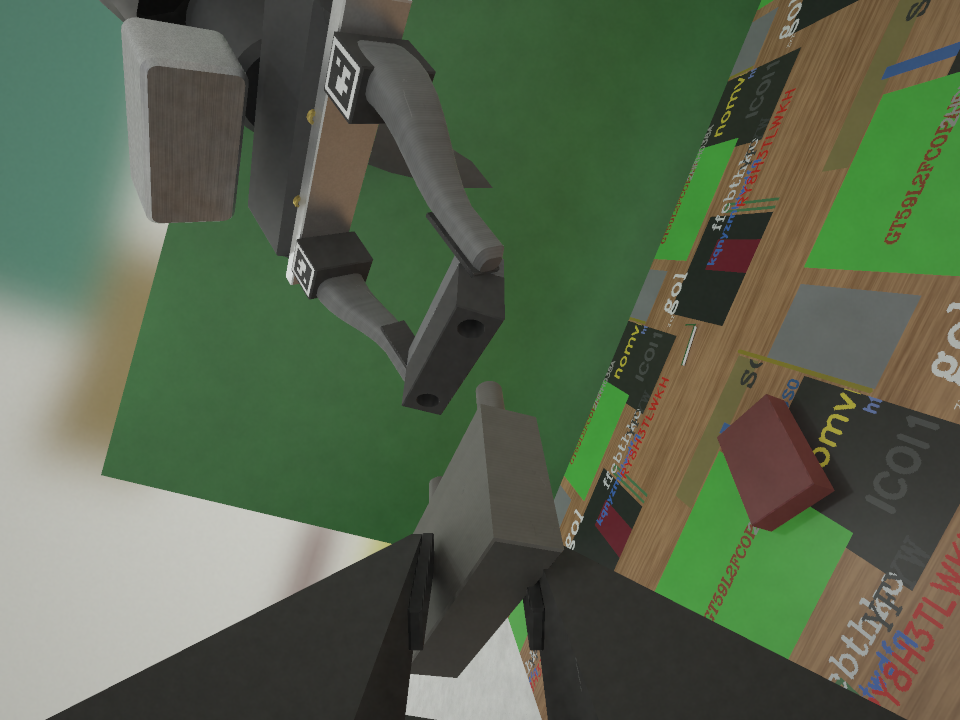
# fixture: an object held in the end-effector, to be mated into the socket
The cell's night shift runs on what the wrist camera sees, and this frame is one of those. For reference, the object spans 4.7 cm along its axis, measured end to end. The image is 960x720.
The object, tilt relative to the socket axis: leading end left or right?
left
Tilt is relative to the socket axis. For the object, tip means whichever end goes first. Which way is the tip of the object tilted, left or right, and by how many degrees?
Left, 3.9 degrees
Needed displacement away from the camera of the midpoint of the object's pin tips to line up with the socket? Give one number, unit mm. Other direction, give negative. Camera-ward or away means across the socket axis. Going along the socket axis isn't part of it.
0.5
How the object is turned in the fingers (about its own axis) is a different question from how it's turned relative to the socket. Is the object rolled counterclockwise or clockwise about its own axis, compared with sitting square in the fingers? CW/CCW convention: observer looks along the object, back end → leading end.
clockwise
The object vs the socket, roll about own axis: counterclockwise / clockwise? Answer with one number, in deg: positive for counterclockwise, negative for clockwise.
1.1
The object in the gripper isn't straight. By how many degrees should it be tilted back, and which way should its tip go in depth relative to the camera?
13.1°, tip toward the camera
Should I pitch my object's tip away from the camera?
No.
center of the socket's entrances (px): (447, 367)
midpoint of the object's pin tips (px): (462, 439)
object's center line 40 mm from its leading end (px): (471, 585)
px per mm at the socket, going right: 3.5
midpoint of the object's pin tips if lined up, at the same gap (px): (442, 439)
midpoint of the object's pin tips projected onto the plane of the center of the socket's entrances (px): (465, 367)
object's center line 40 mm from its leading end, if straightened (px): (455, 603)
